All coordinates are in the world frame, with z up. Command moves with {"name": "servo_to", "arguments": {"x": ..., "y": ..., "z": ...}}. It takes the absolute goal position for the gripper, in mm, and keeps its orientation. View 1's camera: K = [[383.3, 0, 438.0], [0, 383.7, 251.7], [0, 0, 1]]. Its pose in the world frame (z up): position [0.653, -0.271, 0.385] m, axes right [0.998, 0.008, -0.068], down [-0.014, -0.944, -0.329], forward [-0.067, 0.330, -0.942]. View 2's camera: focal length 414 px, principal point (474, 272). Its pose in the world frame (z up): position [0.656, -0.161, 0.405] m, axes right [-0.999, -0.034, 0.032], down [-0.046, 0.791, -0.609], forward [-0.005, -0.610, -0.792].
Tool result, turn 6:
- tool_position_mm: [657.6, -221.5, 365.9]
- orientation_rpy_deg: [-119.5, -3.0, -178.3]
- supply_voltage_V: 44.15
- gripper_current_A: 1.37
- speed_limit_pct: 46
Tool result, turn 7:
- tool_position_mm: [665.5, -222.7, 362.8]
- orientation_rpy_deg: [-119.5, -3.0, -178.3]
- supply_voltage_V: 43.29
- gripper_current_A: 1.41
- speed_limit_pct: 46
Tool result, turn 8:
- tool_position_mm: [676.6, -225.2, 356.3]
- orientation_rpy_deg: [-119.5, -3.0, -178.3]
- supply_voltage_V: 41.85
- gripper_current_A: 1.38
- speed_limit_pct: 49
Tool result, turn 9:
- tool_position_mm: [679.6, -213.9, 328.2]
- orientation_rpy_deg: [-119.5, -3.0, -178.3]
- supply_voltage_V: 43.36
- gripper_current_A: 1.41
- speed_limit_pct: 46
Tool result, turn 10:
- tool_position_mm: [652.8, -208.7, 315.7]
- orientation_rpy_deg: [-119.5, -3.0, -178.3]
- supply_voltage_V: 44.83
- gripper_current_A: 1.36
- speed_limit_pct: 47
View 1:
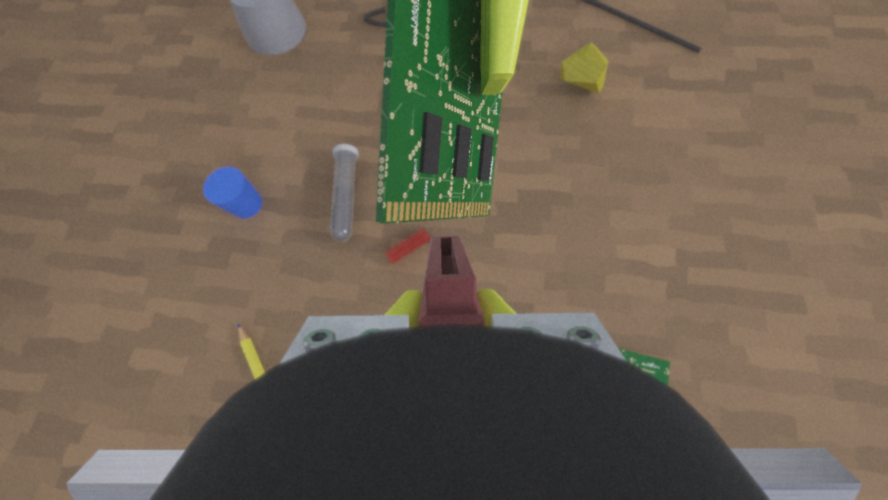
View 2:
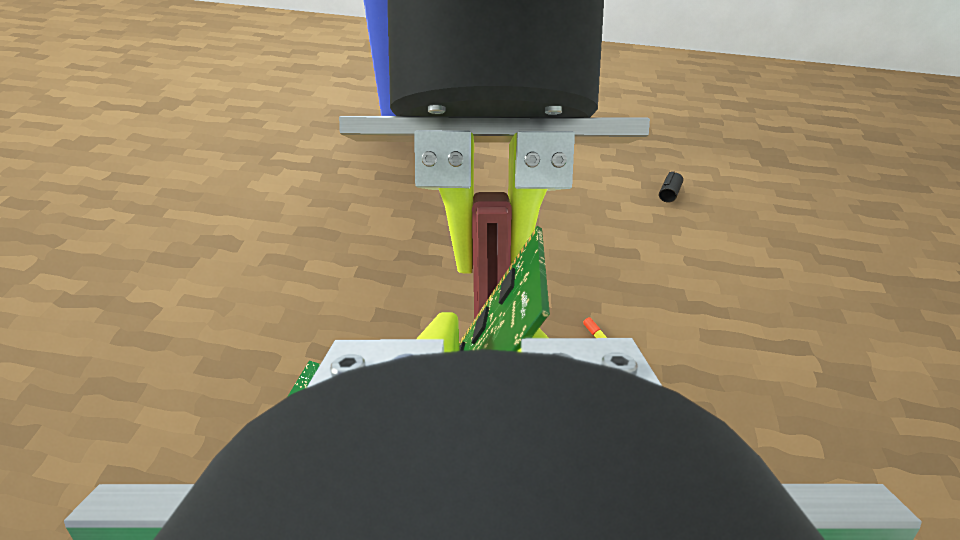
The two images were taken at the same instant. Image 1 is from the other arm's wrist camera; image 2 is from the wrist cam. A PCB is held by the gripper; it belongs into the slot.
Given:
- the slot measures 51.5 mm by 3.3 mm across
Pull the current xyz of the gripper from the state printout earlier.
[652.8, -208.7, 315.7]
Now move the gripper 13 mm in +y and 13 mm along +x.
{"name": "servo_to", "arguments": {"x": 665.8, "y": -195.7, "z": 315.7}}
